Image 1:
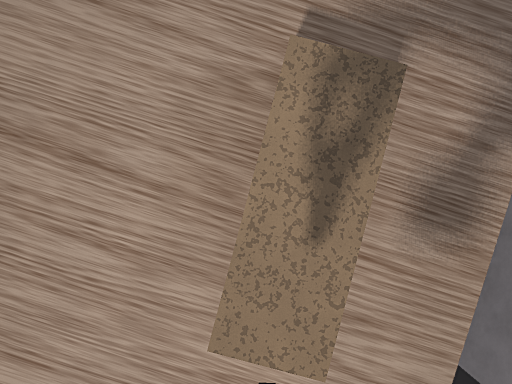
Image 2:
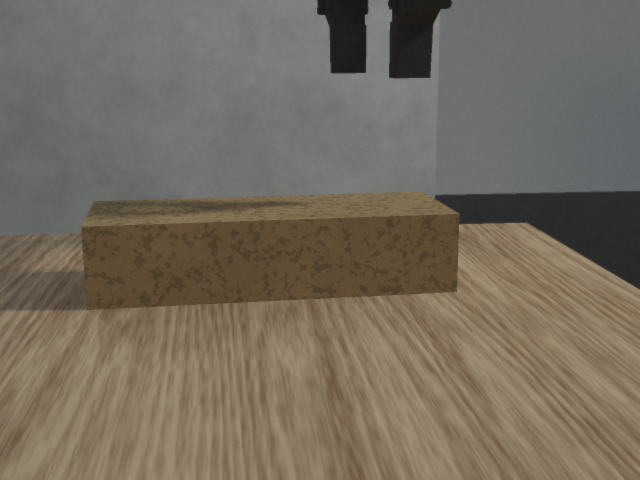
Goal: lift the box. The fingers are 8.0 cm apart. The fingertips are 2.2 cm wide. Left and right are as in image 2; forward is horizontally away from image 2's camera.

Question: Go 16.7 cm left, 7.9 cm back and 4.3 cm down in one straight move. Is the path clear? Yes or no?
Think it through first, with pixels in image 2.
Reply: Path of the gripper's tip: (376, 75) to (75, 163)
Height above the table: 11.9 cm to 7.6 cm
Nothing is in the way.
Answer: Yes
